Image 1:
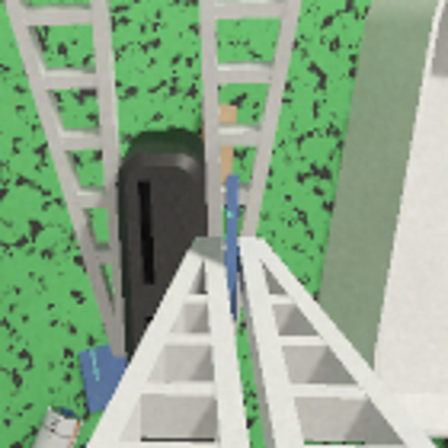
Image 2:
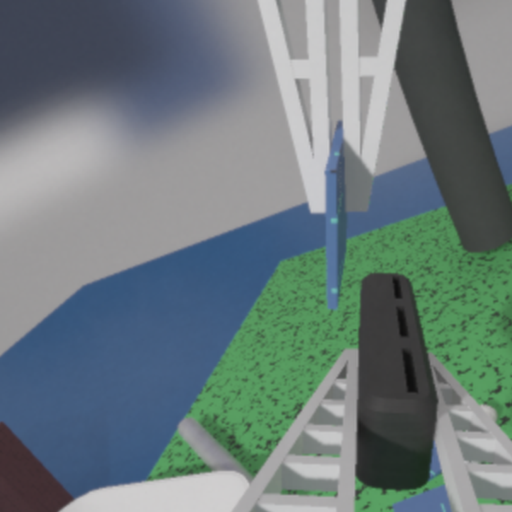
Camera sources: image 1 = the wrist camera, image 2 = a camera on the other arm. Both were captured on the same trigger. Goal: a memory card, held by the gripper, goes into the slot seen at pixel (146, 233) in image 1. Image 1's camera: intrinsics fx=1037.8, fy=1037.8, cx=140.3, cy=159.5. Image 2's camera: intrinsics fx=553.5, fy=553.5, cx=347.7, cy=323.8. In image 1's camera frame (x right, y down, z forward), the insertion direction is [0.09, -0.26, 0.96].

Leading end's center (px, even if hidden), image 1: [231, 238]
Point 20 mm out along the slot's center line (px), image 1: [138, 266]
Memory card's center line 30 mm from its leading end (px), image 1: [231, 246]
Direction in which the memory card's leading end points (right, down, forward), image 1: [0.09, 0.03, 1.00]
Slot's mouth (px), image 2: [409, 368]
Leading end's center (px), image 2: [337, 277]
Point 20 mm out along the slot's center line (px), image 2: [415, 298]
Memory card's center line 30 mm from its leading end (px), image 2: [337, 152]
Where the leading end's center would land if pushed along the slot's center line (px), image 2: [334, 381]
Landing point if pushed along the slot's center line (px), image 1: [232, 196]

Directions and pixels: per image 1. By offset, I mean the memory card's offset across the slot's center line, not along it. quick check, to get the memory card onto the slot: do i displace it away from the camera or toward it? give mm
away from the camera, 11.5 mm

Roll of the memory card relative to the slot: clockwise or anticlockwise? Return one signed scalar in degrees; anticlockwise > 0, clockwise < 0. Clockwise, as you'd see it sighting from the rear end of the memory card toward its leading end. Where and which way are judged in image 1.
-3

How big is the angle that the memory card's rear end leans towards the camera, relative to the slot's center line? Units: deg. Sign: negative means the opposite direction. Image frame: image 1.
17

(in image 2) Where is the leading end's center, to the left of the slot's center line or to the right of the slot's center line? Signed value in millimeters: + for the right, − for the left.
-18.9

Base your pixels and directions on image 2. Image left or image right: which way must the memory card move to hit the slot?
Image right
